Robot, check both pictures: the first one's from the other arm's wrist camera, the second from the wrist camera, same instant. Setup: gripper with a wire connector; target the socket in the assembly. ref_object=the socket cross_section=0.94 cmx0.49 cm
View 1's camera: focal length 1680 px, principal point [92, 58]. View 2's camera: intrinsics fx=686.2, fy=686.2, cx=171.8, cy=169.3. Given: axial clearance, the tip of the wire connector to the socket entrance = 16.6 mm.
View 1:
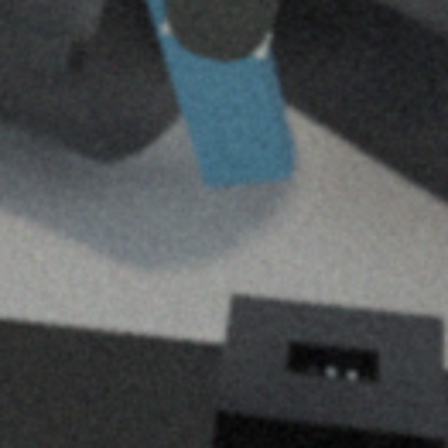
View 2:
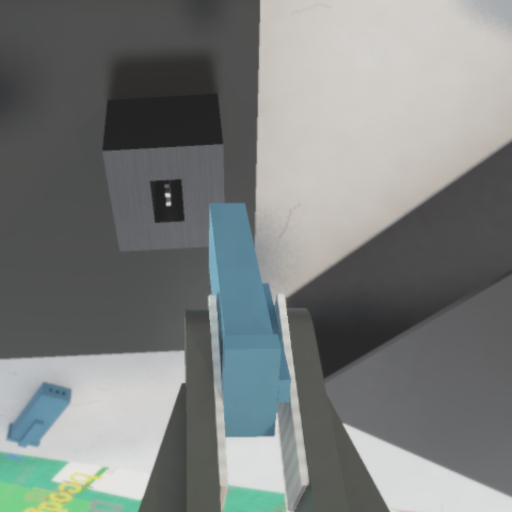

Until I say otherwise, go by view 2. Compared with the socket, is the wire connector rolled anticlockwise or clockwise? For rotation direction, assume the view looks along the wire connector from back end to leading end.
Clockwise

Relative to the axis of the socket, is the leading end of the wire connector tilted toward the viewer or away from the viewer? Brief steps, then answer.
If it were straight, the wire connector would be seen about 47° from end-on
It's seen about 30° from end-on
Its back end leans 47 - 30 = 17° toward the viewer, so its leading end points away from the viewer
=> Away

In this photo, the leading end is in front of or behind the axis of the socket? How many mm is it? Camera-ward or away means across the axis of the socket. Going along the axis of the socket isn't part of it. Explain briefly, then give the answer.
View 2: leading end at [226, 232], socket at [167, 201]
View 1: leading end at [251, 172], socket at [333, 361]
Let g be the gap along the axis, d the offset away from view 2's camera, and s the offset to the right in view 2
s ≈ 8.2 mm
In view 2 it looks 4.1 mm out along the axis: 0.7 g + 0.71 d - 0.04 s = 4.1
In view 1 it looks -10.4 mm across the axis (right is positive): 1.0 d - 0.03 s = -10.4
Solving: g = 16.6 mm, d = -10.2 mm
=> In front, 10.2 mm
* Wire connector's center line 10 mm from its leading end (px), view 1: [228, 90]
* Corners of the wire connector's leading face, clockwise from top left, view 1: [212, 164], [297, 155], [292, 180], [205, 190]
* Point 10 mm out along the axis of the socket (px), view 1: [342, 285]
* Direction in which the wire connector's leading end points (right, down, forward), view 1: [0.28, 0.85, 0.46]
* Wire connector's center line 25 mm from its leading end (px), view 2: [245, 360]
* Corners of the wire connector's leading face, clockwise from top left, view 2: [209, 202], [244, 201], [242, 261], [208, 261]
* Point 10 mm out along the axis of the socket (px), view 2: [168, 248]
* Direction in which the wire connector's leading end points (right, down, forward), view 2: [0.00, -0.42, 0.91]
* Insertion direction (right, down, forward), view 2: [-0.01, -0.67, 0.74]
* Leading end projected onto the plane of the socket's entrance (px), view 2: [218, 150]
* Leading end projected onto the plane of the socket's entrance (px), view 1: [241, 298]
